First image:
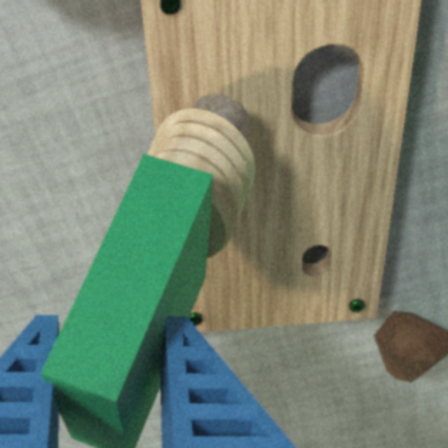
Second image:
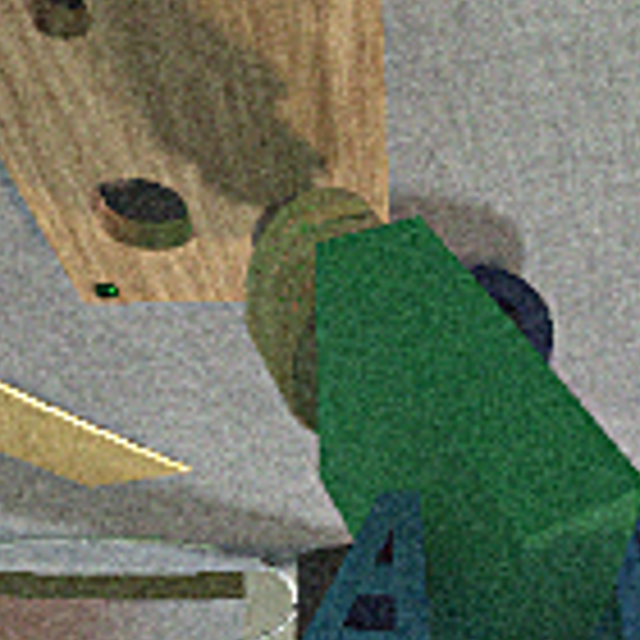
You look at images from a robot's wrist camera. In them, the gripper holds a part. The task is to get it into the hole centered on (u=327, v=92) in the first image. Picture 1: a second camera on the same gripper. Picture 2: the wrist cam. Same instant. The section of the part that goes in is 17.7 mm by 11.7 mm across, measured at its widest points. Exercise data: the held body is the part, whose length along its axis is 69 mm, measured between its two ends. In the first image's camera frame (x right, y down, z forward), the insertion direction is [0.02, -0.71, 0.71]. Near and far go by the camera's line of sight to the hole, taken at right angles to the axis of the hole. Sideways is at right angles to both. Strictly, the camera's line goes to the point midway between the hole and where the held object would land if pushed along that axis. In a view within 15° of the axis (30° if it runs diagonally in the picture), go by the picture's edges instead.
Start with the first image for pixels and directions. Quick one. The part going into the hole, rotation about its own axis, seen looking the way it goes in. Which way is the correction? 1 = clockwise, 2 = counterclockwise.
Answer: 2

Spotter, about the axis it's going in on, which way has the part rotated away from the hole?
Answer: Clockwise

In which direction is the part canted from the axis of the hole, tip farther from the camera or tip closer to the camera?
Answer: Closer

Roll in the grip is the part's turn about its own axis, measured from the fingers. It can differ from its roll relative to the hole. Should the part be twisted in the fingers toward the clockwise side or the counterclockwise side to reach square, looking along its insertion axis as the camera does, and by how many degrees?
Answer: the clockwise side, 5 degrees

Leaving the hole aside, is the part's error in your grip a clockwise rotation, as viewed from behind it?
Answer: No

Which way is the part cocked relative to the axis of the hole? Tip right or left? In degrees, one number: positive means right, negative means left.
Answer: 29

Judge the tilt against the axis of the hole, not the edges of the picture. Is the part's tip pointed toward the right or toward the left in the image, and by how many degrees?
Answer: Toward the right, 29°
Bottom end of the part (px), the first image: [221, 121]
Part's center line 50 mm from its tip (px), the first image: [130, 331]
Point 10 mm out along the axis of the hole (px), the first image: [336, 116]
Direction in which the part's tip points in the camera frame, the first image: [0.39, -0.87, 0.31]
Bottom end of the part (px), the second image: [290, 245]
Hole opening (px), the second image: [140, 217]
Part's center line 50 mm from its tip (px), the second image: [461, 501]
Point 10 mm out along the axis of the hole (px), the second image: [134, 277]
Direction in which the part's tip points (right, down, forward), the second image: [-0.34, -0.49, 0.80]
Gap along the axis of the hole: 5.8 mm
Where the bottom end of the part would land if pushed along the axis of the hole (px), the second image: [290, 210]
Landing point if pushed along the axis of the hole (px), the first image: [219, 107]

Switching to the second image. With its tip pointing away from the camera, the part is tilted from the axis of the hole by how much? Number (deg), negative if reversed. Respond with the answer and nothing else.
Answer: 26

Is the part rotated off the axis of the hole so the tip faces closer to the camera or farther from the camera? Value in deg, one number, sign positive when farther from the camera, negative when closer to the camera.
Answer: 26

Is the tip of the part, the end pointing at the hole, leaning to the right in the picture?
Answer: No
